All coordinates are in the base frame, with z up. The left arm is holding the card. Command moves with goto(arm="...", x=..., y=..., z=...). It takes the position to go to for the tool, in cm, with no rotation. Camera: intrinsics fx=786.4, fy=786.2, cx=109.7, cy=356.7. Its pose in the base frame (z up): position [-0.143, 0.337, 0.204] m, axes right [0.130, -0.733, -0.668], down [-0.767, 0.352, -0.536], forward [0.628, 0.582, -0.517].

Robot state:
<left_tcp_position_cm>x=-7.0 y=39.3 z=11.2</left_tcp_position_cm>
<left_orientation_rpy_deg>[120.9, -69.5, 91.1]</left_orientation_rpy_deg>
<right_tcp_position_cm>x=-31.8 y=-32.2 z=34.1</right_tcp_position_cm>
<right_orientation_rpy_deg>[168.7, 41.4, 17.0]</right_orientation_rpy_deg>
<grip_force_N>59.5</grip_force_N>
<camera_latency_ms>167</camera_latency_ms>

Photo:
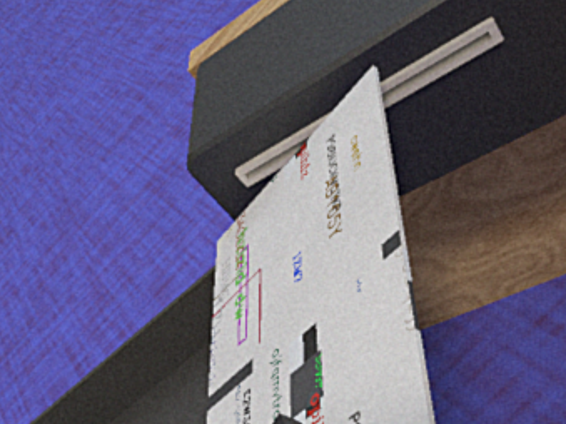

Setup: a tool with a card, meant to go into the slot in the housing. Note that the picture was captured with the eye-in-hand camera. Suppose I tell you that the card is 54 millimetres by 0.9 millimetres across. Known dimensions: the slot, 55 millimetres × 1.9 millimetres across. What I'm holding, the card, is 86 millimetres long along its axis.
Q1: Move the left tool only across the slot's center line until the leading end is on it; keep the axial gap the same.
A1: goto(arm="left", x=-7.0, y=37.7, z=11.2)

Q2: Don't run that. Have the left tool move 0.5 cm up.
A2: goto(arm="left", x=-7.0, y=39.3, z=11.7)
